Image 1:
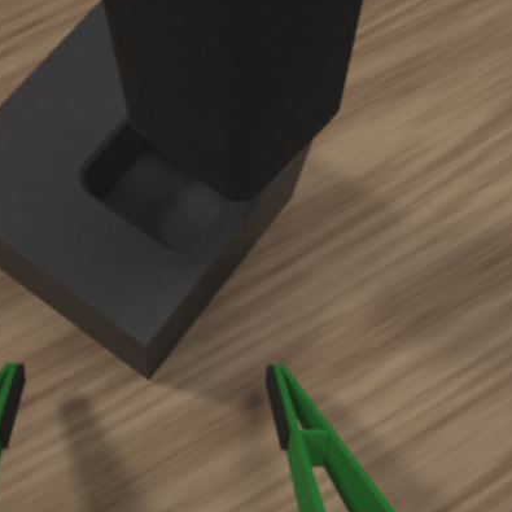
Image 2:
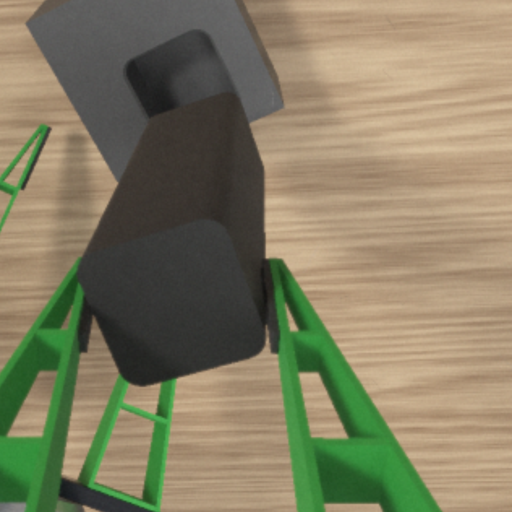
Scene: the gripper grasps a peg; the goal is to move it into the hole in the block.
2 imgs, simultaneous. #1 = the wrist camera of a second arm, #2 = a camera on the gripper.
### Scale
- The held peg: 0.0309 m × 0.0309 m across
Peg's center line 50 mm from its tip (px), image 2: (193, 208)
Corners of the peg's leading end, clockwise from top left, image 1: (118, 118), (226, 18), (351, 100), (241, 211)
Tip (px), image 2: (205, 149)
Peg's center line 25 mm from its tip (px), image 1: (233, 11)
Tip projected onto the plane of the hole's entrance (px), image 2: (206, 114)
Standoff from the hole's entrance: 32 mm
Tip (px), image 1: (233, 109)
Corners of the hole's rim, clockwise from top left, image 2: (120, 66), (203, 27), (243, 108), (162, 144)

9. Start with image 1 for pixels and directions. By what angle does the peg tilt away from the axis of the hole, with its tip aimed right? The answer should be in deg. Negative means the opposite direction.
5

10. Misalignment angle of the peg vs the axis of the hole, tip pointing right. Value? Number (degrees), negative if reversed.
5
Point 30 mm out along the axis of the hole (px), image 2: (178, 118)
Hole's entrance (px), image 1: (169, 168)

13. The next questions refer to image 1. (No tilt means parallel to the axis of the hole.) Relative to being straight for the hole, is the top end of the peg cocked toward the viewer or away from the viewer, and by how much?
Away from the viewer, 3°

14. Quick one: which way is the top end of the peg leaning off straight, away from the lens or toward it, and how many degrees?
Away from the lens, 3°

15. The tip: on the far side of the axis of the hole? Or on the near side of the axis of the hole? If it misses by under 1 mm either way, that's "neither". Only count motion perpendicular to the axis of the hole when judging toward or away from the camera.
Near side
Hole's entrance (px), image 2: (182, 87)

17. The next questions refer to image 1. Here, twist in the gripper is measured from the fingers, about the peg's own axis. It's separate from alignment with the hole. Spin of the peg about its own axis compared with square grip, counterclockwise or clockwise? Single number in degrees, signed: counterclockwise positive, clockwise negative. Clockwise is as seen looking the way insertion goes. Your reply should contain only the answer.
20
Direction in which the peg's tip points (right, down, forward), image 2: [0.08, -0.34, 0.94]

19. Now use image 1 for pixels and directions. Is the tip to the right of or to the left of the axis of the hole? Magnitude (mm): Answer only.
Right, 12 mm

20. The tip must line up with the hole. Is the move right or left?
Left

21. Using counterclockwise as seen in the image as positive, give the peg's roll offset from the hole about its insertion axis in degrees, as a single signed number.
-6

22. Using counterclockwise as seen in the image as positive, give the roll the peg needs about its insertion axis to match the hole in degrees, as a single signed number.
6
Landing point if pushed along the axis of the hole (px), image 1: (221, 186)
